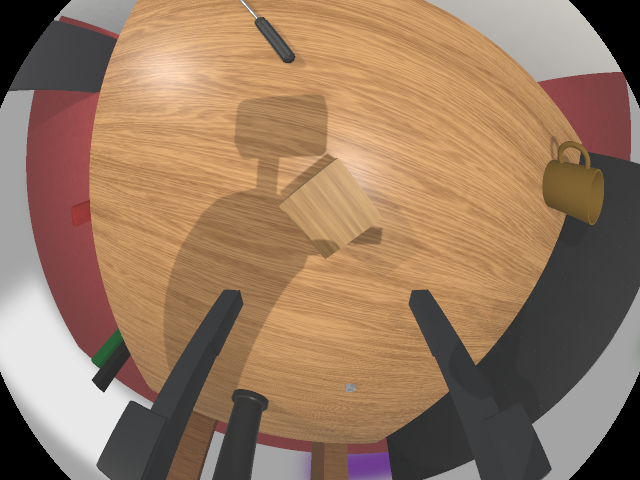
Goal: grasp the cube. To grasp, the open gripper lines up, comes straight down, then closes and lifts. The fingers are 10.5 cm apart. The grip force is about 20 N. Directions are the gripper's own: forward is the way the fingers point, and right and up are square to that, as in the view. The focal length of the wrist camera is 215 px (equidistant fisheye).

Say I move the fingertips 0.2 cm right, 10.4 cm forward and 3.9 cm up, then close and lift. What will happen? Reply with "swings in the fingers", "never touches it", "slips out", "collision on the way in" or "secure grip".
secure grip

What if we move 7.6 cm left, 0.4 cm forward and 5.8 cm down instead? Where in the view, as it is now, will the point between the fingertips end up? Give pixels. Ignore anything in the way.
[232, 348]
